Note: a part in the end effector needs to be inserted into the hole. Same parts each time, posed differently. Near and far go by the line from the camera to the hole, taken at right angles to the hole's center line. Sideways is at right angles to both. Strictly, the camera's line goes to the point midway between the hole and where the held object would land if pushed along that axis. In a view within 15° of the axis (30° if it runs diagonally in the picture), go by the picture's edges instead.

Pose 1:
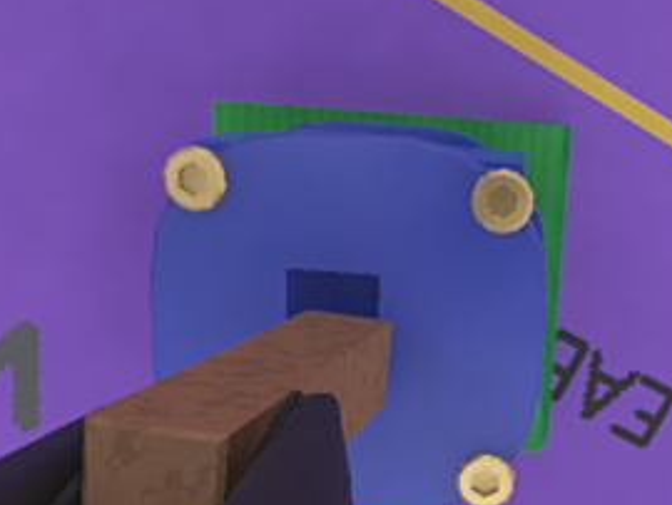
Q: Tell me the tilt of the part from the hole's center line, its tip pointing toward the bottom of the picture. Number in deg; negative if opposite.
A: 4

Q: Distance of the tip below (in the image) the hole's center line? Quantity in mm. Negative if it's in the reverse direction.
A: 3.9
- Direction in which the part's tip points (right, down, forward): [0.06, -0.25, 0.97]

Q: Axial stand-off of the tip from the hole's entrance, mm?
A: Unclear when looking along the axis: roughly 0 to 13 mm. A side view would help.

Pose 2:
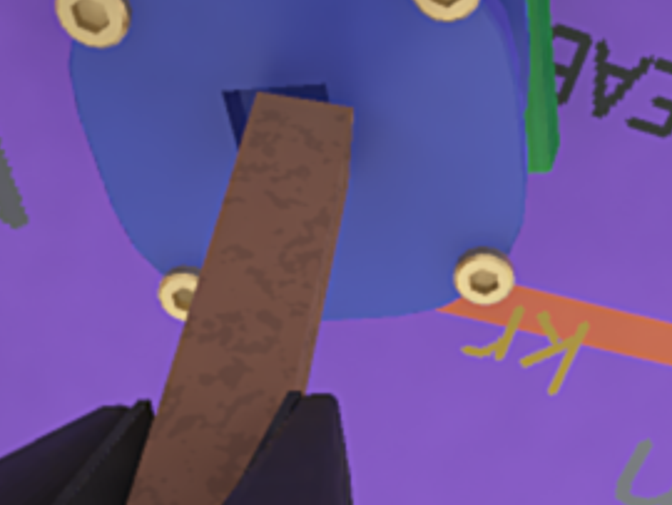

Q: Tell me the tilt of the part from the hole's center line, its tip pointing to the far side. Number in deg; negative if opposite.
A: -6

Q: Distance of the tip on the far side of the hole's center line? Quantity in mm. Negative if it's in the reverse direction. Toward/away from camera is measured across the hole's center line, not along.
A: -0.9
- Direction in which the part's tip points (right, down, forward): [0.02, -0.76, 0.65]
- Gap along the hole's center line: 0.6 mm

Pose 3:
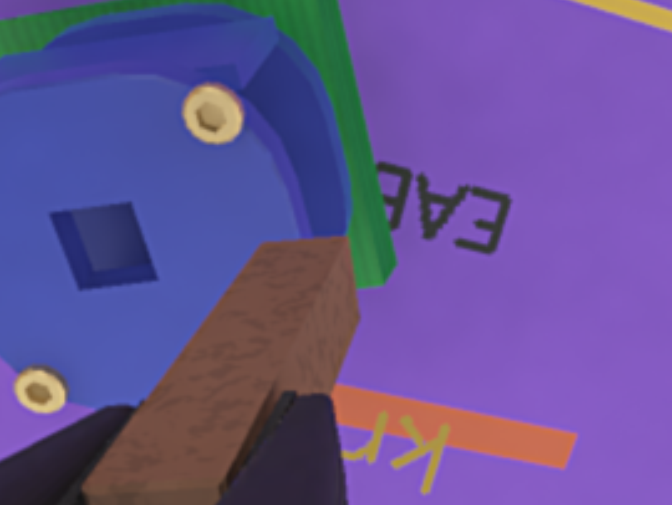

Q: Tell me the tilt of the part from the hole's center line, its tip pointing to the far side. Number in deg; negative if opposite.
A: 7

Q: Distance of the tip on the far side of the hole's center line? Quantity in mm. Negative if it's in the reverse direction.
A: -18.8
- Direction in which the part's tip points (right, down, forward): [-0.01, -0.45, 0.89]
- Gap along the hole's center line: 15.5 mm

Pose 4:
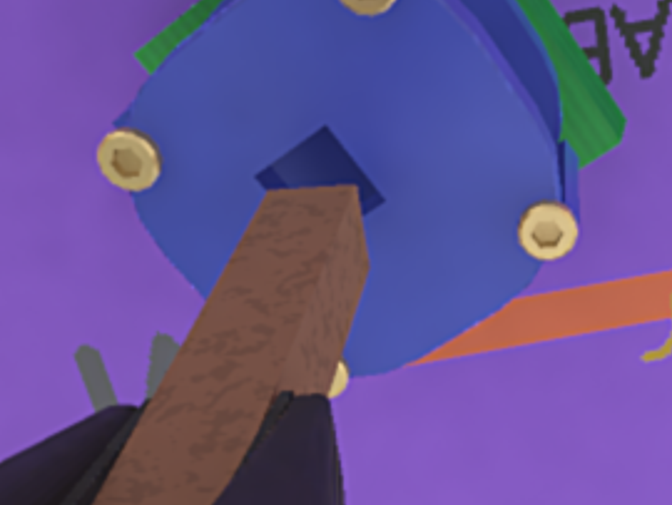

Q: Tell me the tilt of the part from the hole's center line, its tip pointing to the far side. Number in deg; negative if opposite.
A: 0

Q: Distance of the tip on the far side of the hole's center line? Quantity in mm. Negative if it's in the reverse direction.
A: 0.9
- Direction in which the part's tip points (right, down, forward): [0.02, -0.57, 0.82]
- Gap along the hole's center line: 6.9 mm
